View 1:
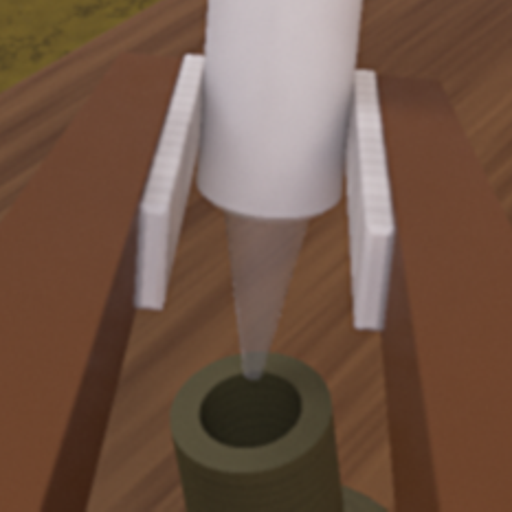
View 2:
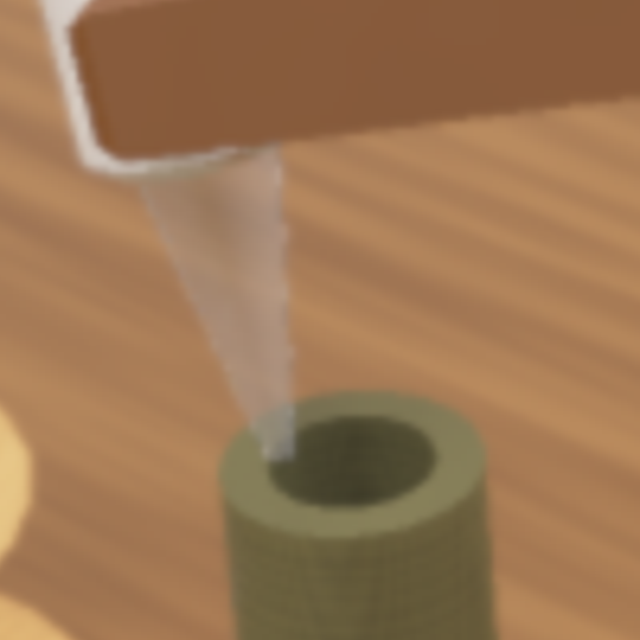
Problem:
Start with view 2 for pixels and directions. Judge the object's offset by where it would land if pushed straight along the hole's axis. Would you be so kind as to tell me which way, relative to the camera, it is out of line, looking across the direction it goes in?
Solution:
Away from the camera
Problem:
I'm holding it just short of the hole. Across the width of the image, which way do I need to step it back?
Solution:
To the right.
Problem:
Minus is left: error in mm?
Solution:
-4.1 mm
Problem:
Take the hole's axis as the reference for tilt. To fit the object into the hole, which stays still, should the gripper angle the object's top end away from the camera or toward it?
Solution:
Angle the top end 12.1 degrees toward the camera.
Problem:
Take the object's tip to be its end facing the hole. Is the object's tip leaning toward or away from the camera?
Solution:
It's leaning toward the camera.
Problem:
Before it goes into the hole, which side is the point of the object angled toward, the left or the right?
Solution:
It's angled toward the right.
